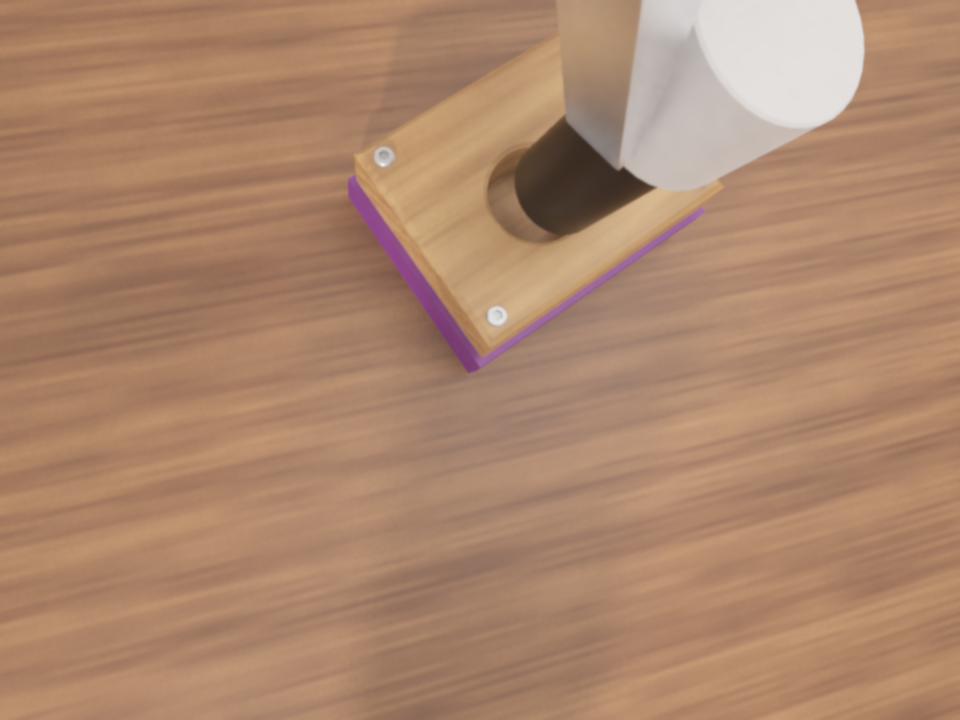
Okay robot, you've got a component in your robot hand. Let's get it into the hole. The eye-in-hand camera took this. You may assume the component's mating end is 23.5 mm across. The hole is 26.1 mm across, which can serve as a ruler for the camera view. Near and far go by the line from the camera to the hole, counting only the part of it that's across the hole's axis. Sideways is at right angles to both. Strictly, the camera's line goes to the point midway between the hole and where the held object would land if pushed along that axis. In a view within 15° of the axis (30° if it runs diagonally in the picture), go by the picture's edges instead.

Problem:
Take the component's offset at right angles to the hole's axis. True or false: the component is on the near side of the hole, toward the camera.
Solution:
True
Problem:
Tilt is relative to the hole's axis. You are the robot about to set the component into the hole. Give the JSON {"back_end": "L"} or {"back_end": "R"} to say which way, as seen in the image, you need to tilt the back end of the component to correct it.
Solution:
{"back_end": "L"}
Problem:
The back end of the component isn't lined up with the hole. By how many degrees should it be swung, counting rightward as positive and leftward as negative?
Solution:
-12°
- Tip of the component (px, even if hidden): [555, 189]
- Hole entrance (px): [537, 193]
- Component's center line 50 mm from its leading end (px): [681, 96]
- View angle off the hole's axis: 25°
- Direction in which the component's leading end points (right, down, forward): [-0.34, 0.10, 0.94]
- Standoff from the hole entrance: 9.7 mm
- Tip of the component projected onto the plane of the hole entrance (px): [546, 204]
